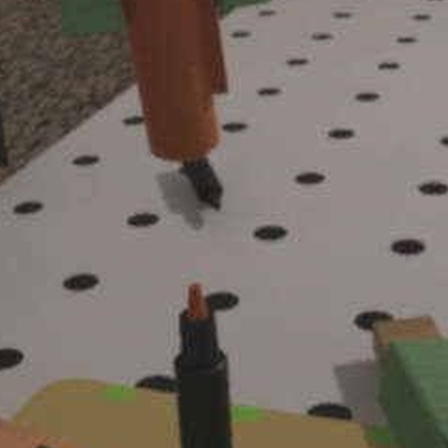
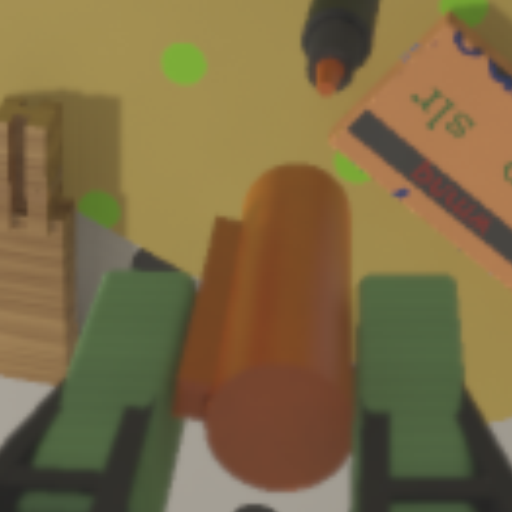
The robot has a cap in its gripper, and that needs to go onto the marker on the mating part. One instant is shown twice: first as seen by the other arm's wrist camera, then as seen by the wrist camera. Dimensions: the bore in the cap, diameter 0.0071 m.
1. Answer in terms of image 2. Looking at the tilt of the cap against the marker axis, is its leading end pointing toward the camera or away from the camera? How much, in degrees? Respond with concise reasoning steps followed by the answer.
Leading end at [296, 212]
30 mm back along its center line: [284, 366]
If it were straight, that would be at [251, 415]
The difference has a component of 51.2 px toward the camera
At about 10.41 px/mm, that's 51.2 / 10.41 = 4.9 mm
Its rear end leans asin(4.9 / 30) = 9° that way, so its leading end points away from the camera
Answer: 9 degrees away
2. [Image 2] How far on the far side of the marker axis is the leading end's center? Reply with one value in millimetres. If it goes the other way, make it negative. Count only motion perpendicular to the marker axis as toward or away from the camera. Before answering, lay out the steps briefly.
Image 2: leading end at [296, 212], marker at [325, 89]
Image 1: leading end at [184, 144], marker at [194, 285]
Let g be the gap along the axis, d the offset away from image 2's camera, and s the offset to the right in image 2
s ≈ 0.0 mm
In image 2 it looks 11.9 mm out along the axis: 0.44 g + 0.9 d = 11.9
In image 1 it looks 20.2 mm out along the axis: 0.88 g + 0.47 d + 0.04 s = 20.2
Solving: g = 21.5 mm, d = 2.7 mm
Answer: 2.7
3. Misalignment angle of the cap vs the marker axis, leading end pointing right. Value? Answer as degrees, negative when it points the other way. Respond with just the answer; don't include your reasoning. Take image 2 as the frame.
-3
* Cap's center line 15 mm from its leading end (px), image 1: [168, 49]
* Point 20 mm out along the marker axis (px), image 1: [184, 160]
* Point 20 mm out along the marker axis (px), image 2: [304, 180]
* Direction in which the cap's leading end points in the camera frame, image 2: [-0.04, -0.26, 0.97]
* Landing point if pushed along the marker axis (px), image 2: [320, 112]
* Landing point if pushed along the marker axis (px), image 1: [196, 276]
